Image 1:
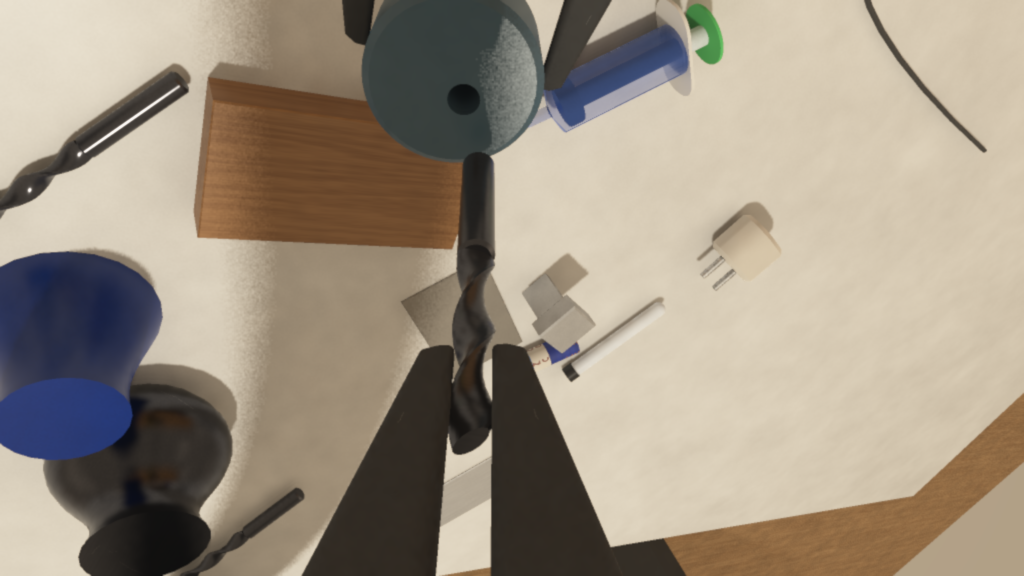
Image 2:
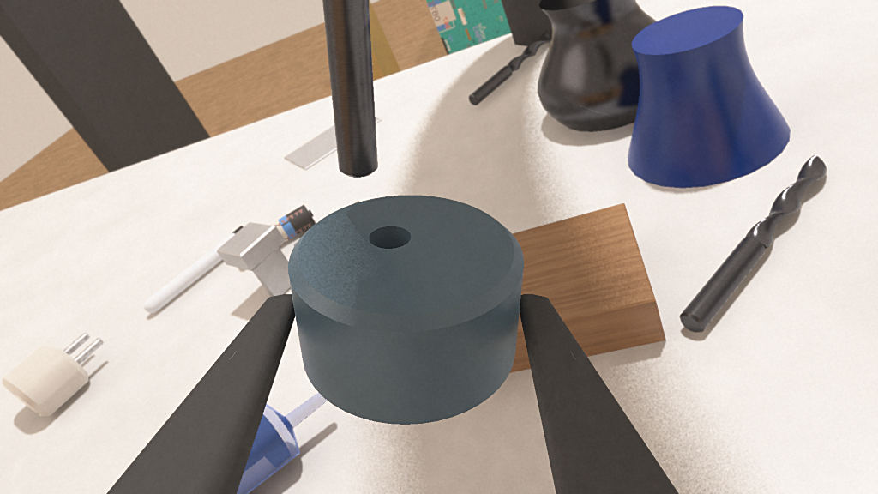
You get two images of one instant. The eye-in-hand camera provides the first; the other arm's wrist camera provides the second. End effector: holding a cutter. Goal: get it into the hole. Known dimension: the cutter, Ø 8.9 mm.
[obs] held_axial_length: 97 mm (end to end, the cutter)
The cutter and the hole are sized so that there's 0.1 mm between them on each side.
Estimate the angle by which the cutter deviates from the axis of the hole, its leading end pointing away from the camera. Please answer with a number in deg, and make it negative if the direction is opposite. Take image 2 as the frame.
0
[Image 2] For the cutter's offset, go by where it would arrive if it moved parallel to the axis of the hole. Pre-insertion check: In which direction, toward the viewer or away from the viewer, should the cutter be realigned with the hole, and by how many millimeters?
Toward the viewer, 14.3 mm
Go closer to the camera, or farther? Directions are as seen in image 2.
Closer.
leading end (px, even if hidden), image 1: [478, 164]
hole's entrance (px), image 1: [463, 99]
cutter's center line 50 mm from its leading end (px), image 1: [475, 274]
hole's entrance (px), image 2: [389, 237]
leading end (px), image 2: [358, 170]
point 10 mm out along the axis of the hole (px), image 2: [387, 196]
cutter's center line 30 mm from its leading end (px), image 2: [348, 34]
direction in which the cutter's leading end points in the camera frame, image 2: [0.00, 0.84, 0.55]
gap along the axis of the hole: 9.3 mm
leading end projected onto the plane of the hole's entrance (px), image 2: [361, 206]
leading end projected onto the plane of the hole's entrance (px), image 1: [479, 149]
